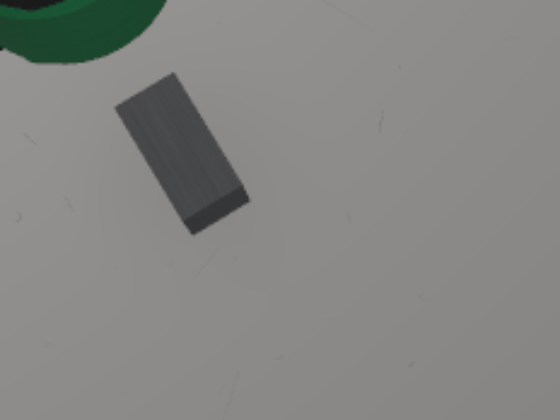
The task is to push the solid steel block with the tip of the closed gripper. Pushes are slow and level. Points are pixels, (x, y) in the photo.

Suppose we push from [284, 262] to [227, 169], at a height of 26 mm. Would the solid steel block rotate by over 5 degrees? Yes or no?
Yes
